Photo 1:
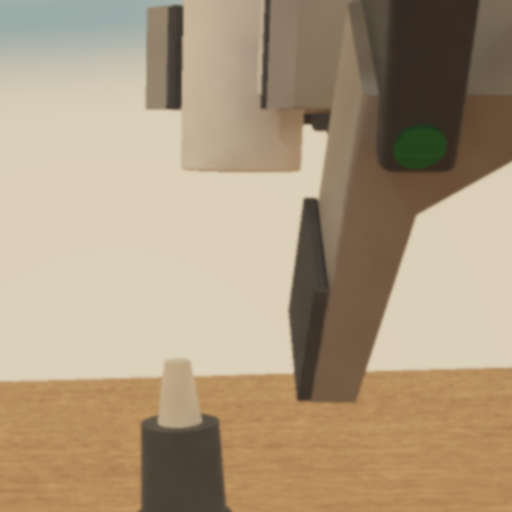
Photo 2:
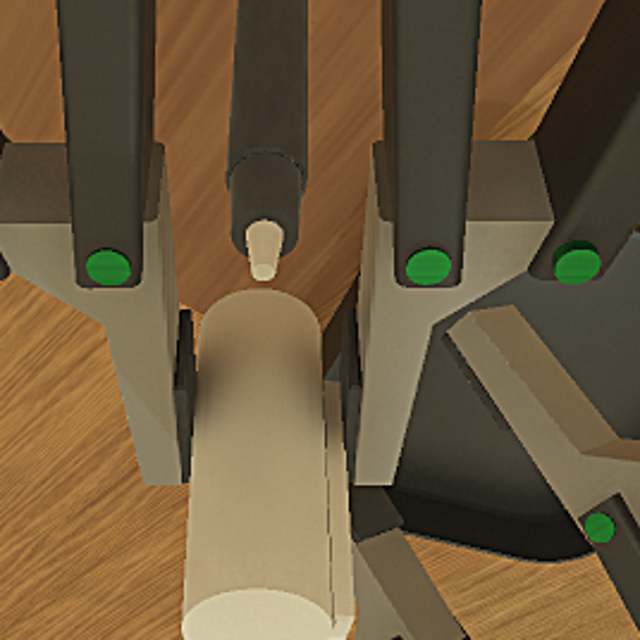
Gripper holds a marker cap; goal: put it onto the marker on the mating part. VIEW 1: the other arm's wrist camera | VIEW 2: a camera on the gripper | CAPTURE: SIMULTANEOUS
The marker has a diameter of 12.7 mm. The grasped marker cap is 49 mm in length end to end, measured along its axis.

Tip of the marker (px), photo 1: (177, 361)
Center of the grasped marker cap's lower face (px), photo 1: (240, 170)
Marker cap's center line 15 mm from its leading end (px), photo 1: (244, 59)
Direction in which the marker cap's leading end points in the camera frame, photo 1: [-0.01, 0.97, 0.25]
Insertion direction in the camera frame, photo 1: [0.05, 0.96, 0.27]
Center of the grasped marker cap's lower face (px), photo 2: (259, 334)
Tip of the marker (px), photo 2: (263, 272)
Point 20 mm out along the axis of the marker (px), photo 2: (260, 363)
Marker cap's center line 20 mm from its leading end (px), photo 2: (258, 440)
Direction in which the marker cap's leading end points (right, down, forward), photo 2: [0.01, -0.79, 0.61]
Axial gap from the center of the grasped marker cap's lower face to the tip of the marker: 25.7 mm
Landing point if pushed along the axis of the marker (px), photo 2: (263, 212)
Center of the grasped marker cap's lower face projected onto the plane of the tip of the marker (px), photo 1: (245, 348)
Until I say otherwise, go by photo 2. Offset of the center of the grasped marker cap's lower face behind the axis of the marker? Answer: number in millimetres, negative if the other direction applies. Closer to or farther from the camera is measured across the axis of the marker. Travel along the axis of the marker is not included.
-12.3
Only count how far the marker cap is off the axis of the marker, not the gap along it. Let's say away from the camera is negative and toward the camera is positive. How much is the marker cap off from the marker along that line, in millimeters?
+12.3 mm
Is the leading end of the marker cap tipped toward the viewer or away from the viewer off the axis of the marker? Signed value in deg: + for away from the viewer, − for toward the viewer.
4
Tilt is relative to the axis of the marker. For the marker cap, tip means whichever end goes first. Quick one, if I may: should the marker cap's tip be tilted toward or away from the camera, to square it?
Toward
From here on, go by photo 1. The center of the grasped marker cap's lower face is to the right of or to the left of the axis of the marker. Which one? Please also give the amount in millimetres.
9.9 mm right
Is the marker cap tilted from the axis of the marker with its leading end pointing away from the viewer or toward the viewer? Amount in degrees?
1 deg toward
